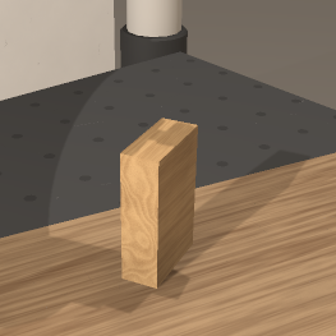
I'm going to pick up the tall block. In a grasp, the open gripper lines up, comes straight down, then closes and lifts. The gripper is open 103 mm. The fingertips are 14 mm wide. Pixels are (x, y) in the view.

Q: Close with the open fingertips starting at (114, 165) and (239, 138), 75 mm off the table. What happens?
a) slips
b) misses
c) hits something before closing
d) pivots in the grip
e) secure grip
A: a
